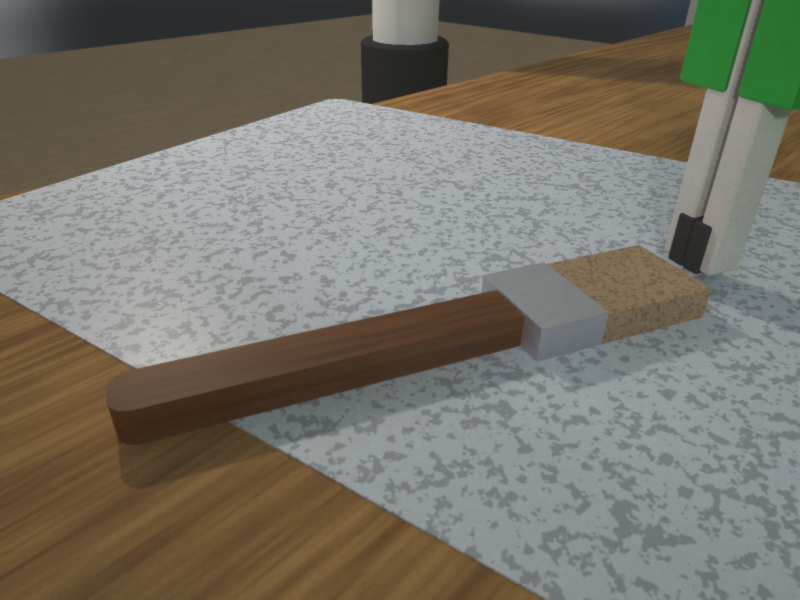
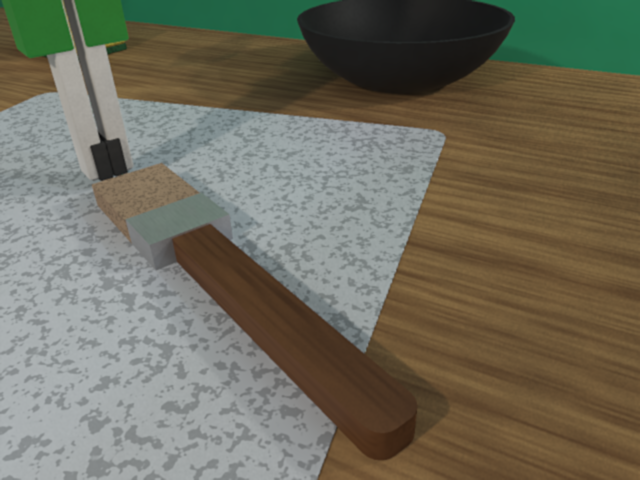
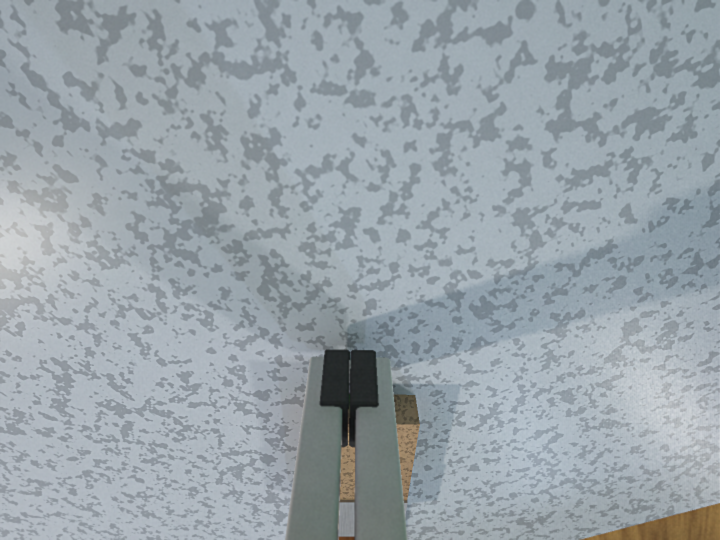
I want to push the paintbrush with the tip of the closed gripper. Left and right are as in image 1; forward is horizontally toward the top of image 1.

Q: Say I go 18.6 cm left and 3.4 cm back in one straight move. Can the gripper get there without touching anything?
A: No
